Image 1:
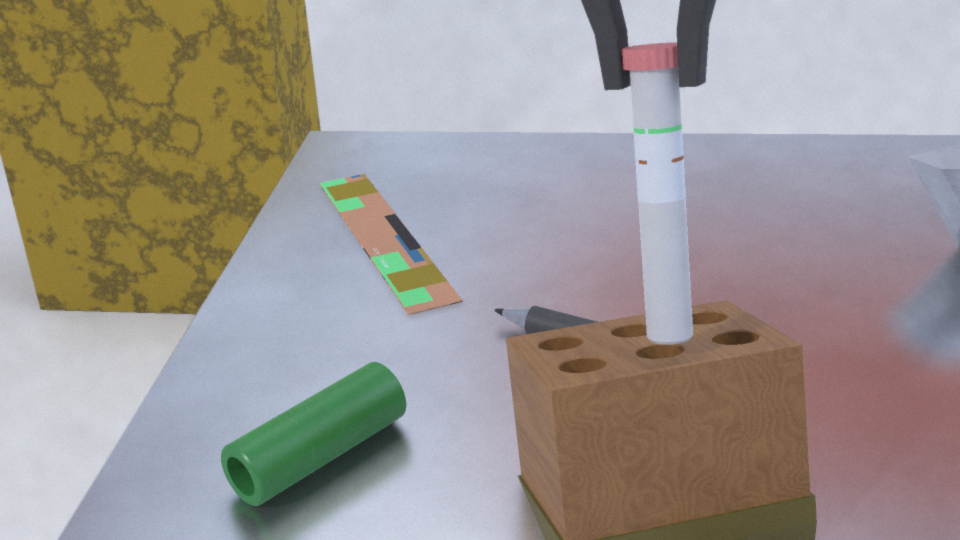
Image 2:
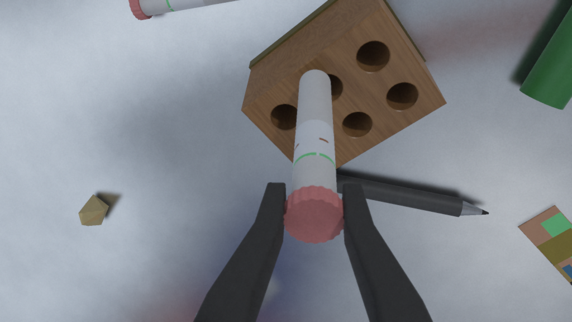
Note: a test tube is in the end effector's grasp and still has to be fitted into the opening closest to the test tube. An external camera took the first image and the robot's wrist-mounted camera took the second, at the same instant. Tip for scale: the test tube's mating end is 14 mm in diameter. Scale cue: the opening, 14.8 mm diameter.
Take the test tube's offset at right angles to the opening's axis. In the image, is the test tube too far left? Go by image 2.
Yes

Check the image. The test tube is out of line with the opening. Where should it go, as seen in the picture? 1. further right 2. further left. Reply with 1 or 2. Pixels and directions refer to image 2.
1

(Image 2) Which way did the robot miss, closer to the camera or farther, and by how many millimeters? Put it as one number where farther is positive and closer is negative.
-6.7 mm
